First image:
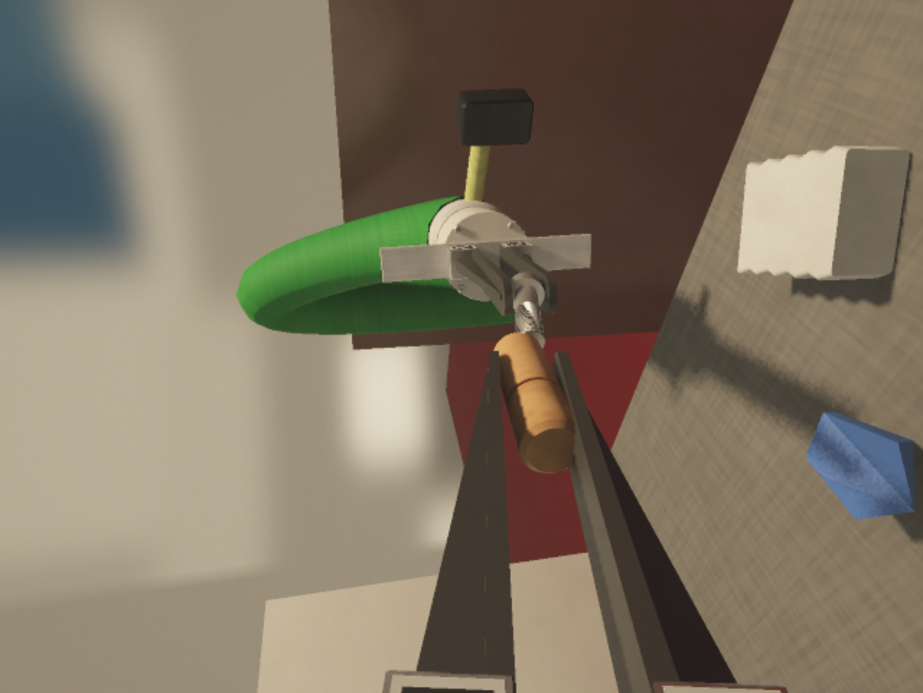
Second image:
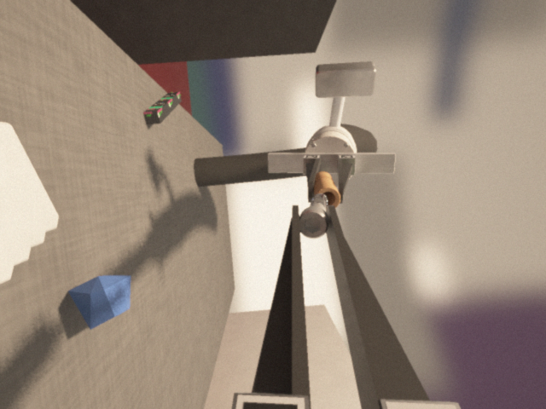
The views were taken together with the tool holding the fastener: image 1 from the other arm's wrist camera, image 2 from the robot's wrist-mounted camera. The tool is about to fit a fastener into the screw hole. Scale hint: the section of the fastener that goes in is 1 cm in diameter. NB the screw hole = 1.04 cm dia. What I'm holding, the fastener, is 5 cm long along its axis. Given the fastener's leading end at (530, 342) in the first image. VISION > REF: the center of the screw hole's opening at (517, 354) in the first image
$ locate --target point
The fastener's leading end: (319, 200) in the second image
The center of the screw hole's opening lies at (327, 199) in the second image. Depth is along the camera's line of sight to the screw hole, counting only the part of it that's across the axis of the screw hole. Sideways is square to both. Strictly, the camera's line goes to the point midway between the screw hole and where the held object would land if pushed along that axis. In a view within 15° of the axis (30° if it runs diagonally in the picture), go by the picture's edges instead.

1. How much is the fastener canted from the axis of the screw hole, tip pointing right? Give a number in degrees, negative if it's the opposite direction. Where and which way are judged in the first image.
-8
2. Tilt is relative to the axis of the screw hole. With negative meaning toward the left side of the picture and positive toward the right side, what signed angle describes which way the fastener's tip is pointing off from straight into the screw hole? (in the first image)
-8°
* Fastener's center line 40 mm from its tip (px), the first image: (525, 297)
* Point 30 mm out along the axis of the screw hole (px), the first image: (504, 319)
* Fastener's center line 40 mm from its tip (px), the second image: (314, 219)
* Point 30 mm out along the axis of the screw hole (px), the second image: (332, 214)
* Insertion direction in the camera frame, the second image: [0.08, -0.31, 0.95]
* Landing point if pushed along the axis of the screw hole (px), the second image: (319, 197)
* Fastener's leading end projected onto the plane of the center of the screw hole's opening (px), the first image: (534, 350)
